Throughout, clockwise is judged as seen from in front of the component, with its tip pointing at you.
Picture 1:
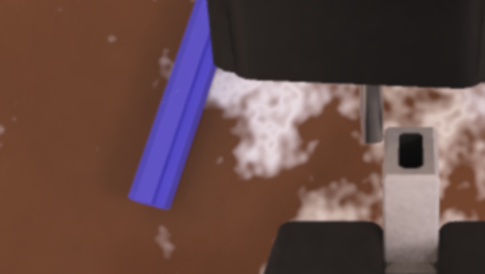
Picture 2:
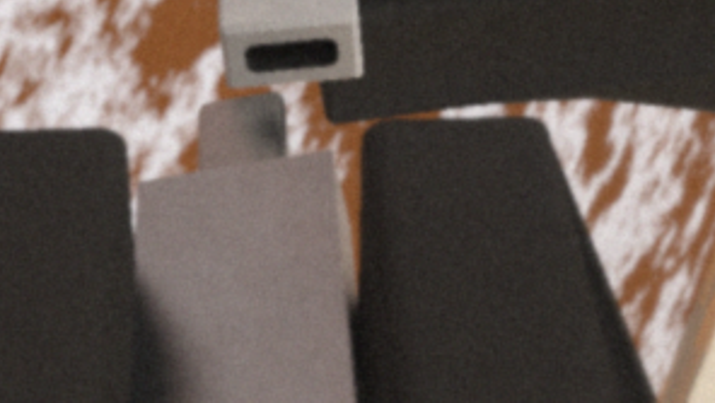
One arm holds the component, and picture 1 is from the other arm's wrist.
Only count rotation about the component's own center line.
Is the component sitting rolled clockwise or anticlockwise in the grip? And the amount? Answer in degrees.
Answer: Clockwise, 10.4 degrees
